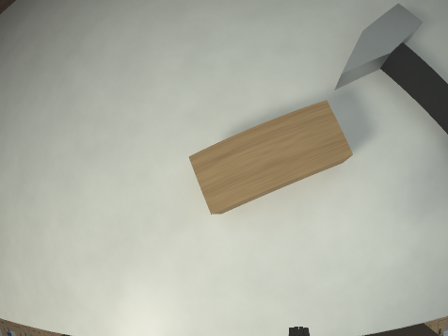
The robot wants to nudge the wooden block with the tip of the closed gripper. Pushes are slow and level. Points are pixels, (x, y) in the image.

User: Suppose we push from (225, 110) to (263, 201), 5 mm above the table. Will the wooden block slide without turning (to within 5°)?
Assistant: No.

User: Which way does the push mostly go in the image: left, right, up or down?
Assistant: down
